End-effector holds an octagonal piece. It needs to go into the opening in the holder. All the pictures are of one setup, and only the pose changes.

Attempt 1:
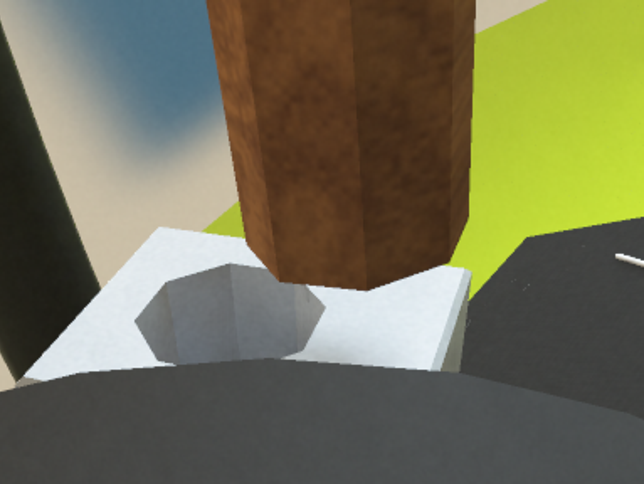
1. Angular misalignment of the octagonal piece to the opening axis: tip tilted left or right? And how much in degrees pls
4° right
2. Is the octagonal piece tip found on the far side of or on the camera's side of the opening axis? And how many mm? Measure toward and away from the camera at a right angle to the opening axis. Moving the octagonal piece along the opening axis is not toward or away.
5.4 mm to the camera's side
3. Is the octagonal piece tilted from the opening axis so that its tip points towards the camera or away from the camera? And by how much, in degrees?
2° towards
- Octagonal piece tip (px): (356, 232)
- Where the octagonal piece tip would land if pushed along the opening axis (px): (354, 338)
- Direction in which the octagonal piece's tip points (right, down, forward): [0.13, 0.76, 0.64]

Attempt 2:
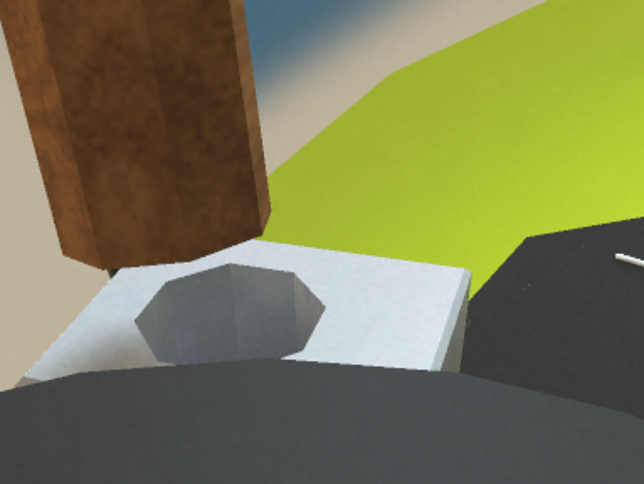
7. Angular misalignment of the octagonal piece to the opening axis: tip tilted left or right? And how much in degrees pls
3° right
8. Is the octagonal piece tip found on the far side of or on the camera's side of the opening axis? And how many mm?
2.3 mm to the camera's side
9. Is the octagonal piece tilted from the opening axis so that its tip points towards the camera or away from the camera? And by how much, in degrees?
13° towards
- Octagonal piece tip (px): (169, 232)
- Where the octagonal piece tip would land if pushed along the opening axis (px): (185, 332)
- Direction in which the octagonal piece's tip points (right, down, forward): [0.13, 0.87, 0.47]

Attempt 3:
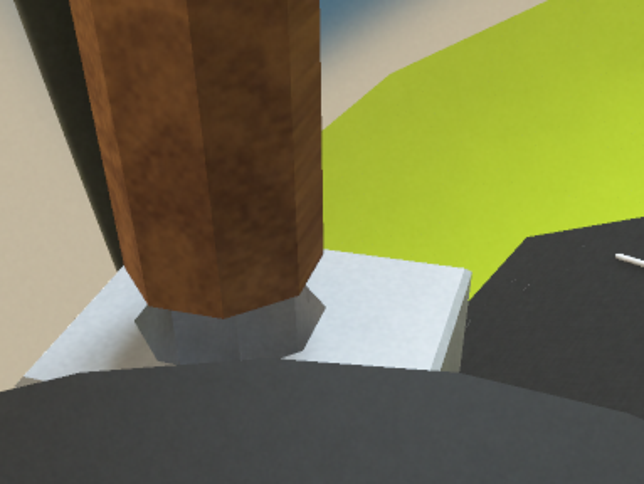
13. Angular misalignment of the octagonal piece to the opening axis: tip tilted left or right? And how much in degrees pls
0°
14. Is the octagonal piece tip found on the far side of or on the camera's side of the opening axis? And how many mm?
0.0 mm
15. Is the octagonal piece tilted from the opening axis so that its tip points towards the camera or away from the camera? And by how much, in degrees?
0°
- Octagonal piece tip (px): (224, 261)
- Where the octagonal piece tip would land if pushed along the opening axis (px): (230, 314)
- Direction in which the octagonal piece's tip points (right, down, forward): [0.06, 0.75, 0.66]

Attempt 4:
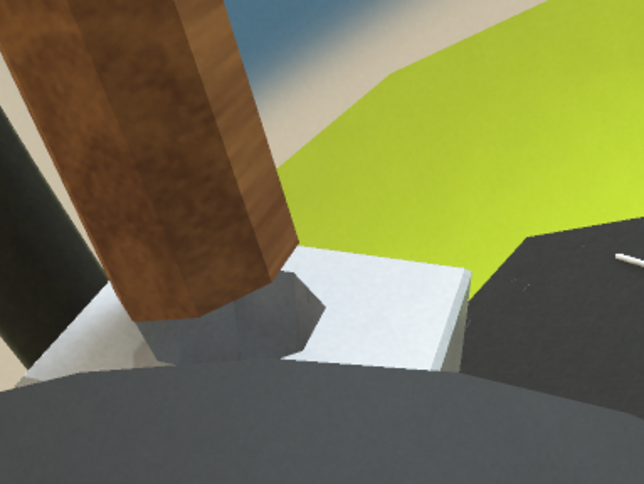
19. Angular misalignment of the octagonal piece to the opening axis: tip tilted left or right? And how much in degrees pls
13° right
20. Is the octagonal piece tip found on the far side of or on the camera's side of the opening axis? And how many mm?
1.4 mm to the far side
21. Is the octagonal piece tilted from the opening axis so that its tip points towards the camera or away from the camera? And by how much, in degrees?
8° towards
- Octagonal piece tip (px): (206, 270)
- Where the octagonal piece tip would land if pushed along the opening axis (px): (211, 308)
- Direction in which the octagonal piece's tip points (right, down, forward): [0.30, 0.78, 0.55]

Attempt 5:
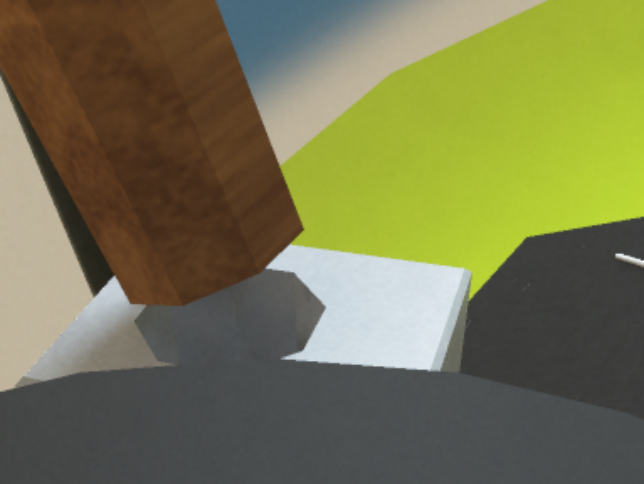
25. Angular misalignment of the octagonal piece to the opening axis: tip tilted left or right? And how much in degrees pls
17° right
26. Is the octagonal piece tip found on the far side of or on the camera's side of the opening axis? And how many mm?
1.5 mm to the far side
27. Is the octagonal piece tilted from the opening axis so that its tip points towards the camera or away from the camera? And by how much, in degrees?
8° towards
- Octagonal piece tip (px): (213, 252)
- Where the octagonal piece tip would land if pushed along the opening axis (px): (220, 307)
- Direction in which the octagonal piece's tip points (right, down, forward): [0.36, 0.76, 0.53]

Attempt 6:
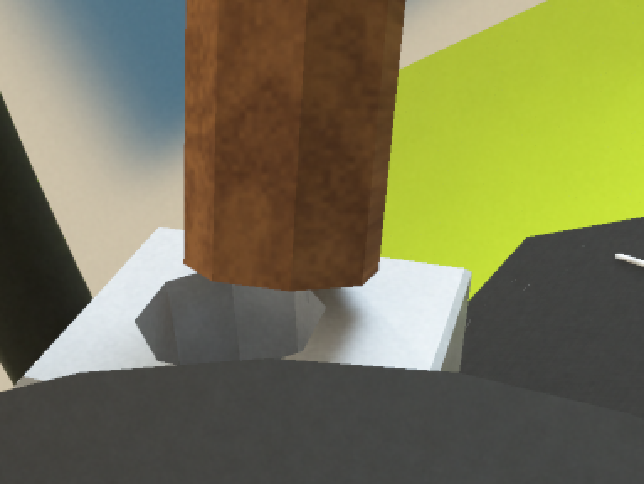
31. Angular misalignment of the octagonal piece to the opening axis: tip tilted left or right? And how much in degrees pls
7° left
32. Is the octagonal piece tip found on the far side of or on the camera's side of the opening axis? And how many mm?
0.6 mm to the far side
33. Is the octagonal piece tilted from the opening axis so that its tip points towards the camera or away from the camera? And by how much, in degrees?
19° towards
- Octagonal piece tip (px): (282, 267)
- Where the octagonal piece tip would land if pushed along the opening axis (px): (284, 306)
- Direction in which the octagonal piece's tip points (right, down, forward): [-0.05, 0.93, 0.37]

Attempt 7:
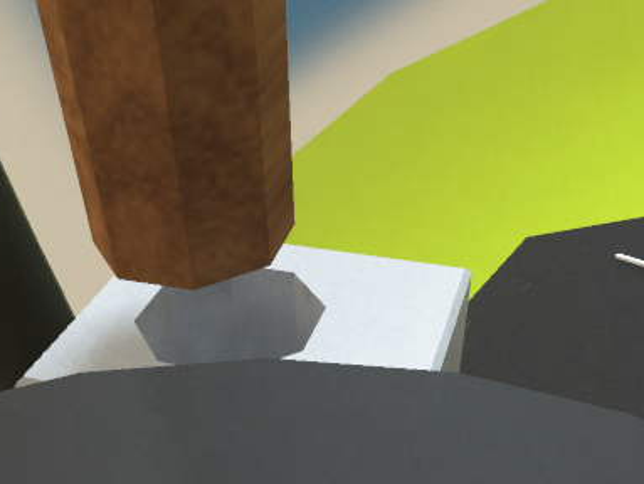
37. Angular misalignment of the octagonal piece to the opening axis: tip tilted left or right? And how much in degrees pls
0°
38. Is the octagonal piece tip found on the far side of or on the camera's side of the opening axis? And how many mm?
1.2 mm to the far side
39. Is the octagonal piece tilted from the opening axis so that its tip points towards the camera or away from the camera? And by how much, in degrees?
1° away
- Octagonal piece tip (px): (194, 232)
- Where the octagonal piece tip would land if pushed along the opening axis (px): (204, 310)
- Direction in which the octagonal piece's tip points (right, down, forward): [0.06, 0.74, 0.67]

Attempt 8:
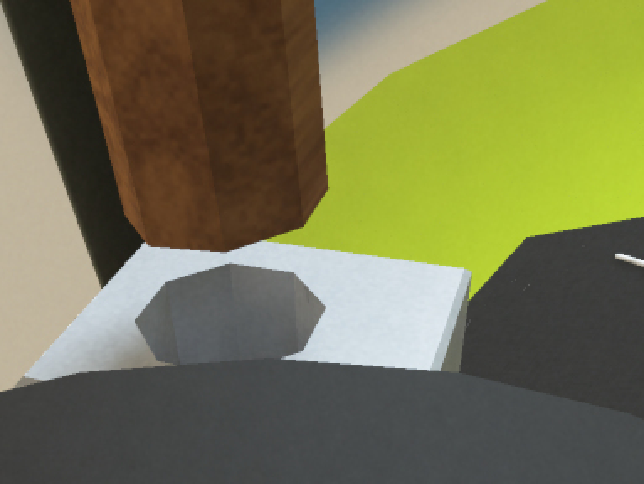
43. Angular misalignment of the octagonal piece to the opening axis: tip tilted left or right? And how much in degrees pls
3° right
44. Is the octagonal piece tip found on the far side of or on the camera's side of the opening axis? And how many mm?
1.6 mm to the far side
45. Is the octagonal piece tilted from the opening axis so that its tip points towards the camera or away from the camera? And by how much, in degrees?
2° towards
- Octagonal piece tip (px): (225, 201)
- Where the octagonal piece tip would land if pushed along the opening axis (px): (236, 304)
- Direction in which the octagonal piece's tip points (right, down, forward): [0.12, 0.76, 0.64]
